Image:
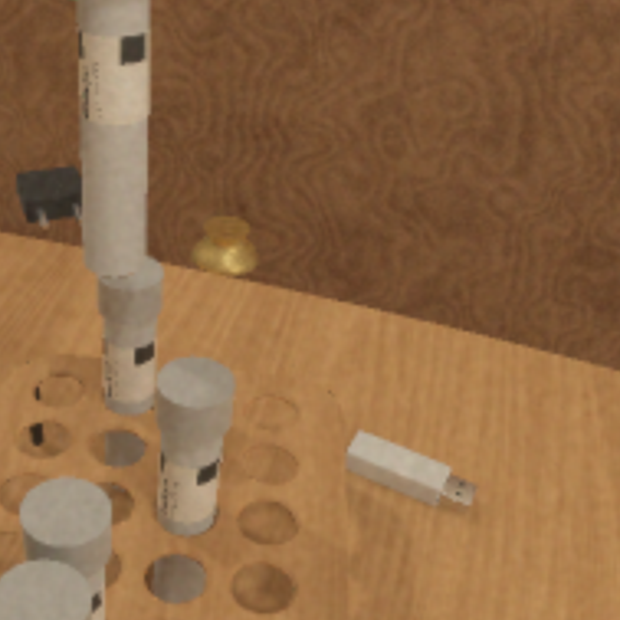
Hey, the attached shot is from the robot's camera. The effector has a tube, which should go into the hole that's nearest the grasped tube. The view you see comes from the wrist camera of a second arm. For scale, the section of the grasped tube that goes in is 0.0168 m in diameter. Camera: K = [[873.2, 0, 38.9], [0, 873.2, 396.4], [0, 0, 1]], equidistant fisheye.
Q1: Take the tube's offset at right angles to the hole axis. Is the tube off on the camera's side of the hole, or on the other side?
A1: the other side
